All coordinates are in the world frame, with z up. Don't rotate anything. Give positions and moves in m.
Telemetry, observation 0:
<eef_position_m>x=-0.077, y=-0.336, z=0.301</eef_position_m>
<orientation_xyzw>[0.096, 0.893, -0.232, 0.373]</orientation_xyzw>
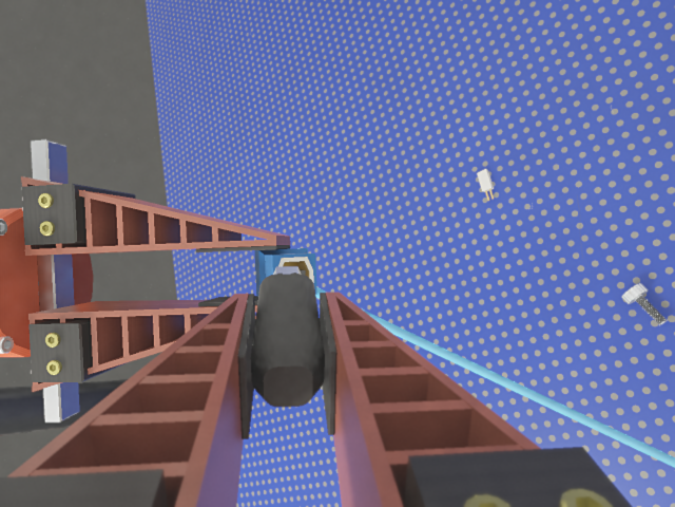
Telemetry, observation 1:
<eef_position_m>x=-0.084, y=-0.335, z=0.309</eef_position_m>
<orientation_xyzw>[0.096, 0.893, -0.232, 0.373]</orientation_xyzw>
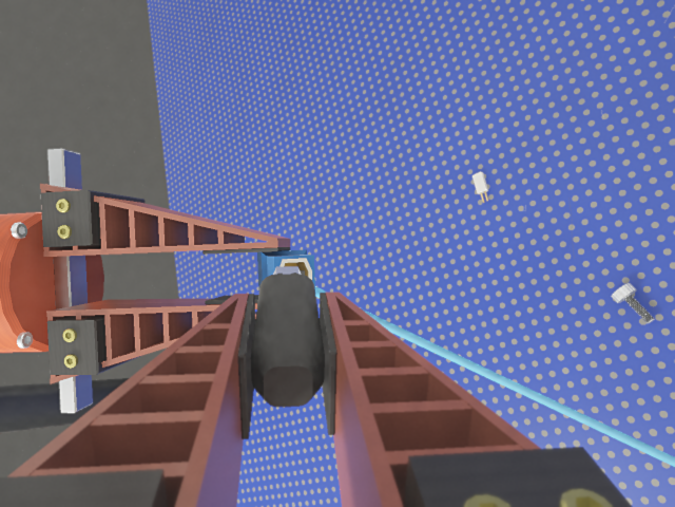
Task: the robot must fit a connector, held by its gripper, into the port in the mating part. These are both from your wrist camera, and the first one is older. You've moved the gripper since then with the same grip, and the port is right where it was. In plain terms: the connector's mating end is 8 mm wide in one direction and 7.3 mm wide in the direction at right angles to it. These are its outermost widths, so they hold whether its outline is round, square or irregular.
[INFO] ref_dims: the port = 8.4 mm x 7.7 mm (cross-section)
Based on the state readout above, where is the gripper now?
x=-0.084, y=-0.335, z=0.309
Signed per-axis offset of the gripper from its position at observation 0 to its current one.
x=-0.007, y=0.001, z=0.008
